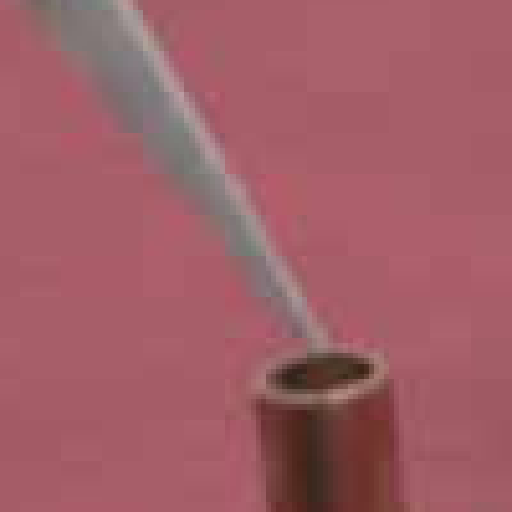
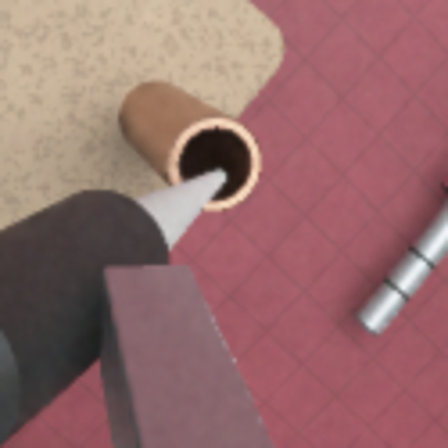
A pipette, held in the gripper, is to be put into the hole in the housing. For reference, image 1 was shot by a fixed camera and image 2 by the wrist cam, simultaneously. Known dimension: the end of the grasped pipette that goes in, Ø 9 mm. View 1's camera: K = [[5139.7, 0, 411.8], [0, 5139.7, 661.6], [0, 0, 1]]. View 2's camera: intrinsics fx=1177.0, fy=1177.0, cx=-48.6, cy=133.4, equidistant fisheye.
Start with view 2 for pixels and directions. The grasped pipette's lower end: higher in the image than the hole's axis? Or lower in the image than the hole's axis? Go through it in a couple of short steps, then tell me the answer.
Leading end at [219, 176], hole at [215, 164]
Gap along the axis ≈ 2.8 mm
Pushed straight in, it lands at [215, 173]
Its miss has a component of 8.7 px toward the bottom of the picture
Scale that way ≈ 7.26 px/mm
Offset = 8.7 / 7.26 = 1.2 mm
=> lower
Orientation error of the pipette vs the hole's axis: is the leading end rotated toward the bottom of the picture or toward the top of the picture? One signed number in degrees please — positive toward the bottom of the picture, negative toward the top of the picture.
-1
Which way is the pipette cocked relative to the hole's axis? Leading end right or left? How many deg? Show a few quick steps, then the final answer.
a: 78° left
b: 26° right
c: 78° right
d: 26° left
Leading end at [219, 176]
50 mm back along its center line: [92, 265]
If it were straight, that would be at [332, 269]
The difference has a component of 228.7 px left
At about 10.39 px/mm, that's 228.7 / 10.39 = 22.0 mm
Its rear end leans asin(22.0 / 50) = 26° that way, so its leading end points right
=> b
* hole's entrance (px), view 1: [321, 373]
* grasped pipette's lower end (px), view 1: [318, 350]
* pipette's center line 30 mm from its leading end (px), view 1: [145, 98]
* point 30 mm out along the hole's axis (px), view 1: [286, 73]
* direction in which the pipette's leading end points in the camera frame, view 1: [0.53, 0.75, 0.39]
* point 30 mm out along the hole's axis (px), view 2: [271, 208]
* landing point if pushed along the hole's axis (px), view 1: [322, 378]
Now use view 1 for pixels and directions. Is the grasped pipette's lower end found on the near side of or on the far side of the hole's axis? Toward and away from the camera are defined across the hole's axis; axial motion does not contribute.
near side
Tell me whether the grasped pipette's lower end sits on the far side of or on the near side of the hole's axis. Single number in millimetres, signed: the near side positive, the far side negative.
+1.2
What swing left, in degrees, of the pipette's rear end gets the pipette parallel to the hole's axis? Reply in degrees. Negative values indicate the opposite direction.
-26
